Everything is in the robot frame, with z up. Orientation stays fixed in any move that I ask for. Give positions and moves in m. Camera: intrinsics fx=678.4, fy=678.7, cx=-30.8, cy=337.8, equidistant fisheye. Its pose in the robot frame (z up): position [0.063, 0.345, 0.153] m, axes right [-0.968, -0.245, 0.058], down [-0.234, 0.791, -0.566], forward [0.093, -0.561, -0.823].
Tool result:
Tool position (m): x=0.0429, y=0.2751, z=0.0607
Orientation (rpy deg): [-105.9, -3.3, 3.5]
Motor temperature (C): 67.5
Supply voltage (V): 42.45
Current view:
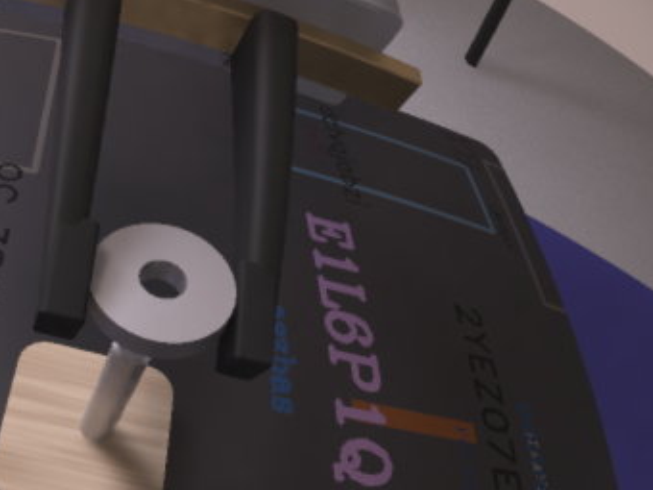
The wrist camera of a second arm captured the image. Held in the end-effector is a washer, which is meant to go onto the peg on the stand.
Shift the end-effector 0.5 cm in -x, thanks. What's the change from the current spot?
x=-0.0050, y=0.0000, z=0.0000

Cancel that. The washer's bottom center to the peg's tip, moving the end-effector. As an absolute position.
x=0.0431, y=0.2743, z=0.0439
